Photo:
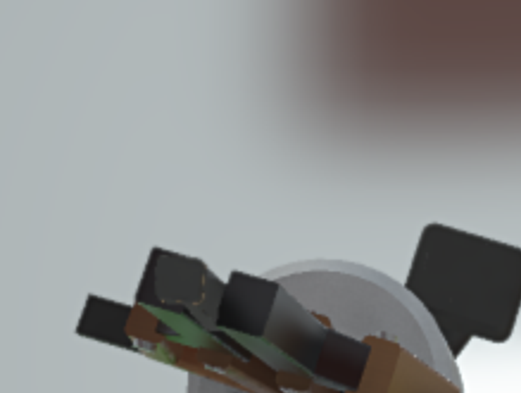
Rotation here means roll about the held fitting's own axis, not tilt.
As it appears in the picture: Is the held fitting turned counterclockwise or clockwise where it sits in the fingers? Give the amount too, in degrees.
13 deg counterclockwise

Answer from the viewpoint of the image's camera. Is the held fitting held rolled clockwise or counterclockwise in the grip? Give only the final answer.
counterclockwise

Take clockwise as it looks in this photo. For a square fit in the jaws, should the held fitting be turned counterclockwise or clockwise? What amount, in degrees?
13 deg clockwise

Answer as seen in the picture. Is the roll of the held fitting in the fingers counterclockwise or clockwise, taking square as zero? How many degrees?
13 deg counterclockwise

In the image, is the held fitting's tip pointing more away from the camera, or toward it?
toward
